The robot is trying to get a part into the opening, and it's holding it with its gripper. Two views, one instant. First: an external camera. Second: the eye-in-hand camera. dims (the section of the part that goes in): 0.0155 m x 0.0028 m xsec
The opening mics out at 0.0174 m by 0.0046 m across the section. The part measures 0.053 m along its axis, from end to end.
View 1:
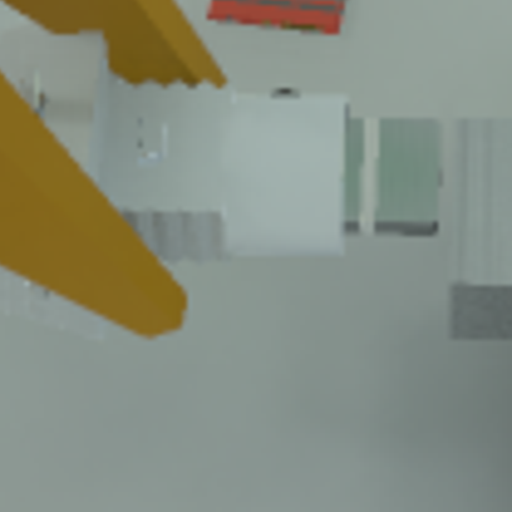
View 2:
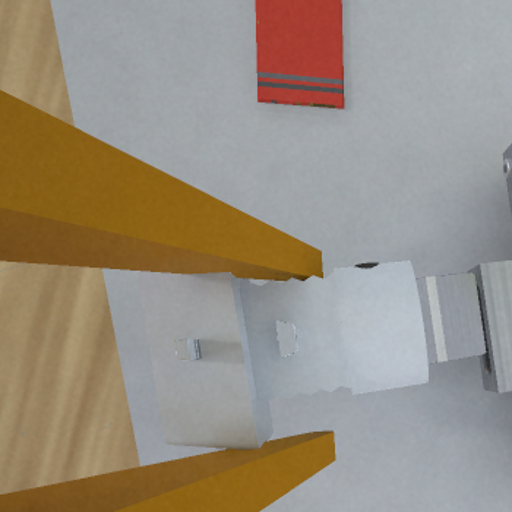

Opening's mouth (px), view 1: (453, 228)
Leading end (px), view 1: (439, 176)
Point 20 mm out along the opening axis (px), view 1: (287, 225)
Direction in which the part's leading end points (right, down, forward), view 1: [1.00, 0.02, 0.02]
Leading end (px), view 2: (478, 313)
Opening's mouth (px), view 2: (482, 329)
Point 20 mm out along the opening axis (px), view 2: (380, 344)
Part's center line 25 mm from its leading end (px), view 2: (341, 332)
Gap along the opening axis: 1.7 mm
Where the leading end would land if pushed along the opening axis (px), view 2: (487, 312)
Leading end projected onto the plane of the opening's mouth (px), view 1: (453, 177)
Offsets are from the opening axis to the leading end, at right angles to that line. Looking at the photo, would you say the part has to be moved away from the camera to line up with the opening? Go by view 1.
Yes
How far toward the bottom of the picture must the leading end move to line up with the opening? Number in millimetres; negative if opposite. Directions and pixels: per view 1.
6.1
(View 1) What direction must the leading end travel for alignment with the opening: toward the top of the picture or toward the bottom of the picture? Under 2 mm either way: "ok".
Down
